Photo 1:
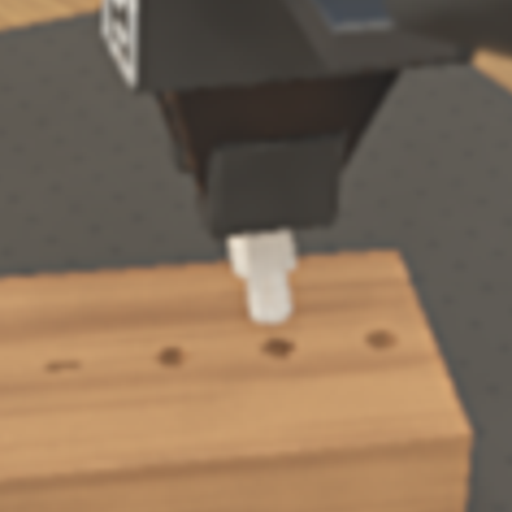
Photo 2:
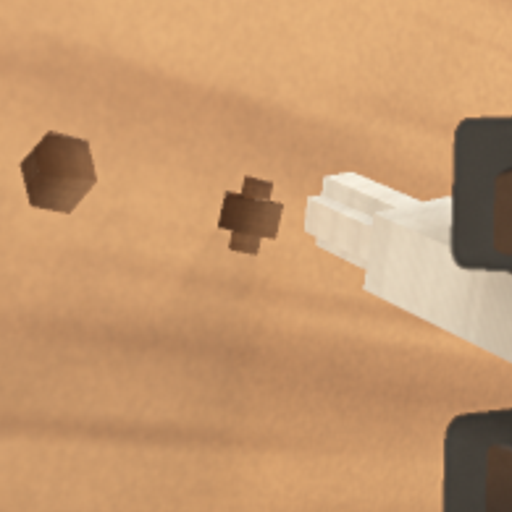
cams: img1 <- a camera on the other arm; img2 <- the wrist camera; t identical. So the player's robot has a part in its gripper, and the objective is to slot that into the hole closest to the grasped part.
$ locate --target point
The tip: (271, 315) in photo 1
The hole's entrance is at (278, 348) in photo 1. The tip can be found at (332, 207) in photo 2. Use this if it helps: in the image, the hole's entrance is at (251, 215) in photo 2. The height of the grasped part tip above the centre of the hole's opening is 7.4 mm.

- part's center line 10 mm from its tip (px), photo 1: (263, 257)
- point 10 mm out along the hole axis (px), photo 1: (278, 295)
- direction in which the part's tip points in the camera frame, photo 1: [0.09, 0.91, 0.41]
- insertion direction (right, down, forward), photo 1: [-0.06, 0.83, 0.55]
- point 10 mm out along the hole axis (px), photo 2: (336, 230)
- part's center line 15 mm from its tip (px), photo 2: (481, 275)
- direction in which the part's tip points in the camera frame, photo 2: [-0.76, -0.27, 0.59]
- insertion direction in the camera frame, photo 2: [-0.75, -0.05, 0.66]
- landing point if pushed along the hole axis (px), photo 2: (269, 198)
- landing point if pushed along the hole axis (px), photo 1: (271, 354)
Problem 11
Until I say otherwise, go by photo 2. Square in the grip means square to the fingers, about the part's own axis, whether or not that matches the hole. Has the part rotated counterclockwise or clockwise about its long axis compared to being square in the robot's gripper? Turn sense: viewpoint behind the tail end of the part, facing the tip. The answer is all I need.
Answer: counterclockwise
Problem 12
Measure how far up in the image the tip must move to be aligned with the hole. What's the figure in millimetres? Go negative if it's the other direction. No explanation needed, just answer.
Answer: -2
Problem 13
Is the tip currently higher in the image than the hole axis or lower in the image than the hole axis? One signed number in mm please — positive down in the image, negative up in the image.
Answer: -2
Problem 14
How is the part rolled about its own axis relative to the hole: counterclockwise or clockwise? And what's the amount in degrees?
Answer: counterclockwise, 19 degrees
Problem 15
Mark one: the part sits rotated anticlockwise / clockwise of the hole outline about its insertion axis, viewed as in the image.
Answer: anticlockwise
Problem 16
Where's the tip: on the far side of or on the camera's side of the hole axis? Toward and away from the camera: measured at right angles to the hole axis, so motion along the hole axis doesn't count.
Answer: far side
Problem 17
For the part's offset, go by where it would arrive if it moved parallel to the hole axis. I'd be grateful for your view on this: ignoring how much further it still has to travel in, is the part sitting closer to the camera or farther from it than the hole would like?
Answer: farther
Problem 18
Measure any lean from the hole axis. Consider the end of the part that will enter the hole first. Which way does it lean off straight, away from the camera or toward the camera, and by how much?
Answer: Toward the camera, 6°
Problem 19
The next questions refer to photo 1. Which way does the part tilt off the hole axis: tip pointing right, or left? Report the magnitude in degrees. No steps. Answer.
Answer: right, 8 degrees
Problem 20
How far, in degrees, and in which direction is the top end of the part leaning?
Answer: 8° to the left
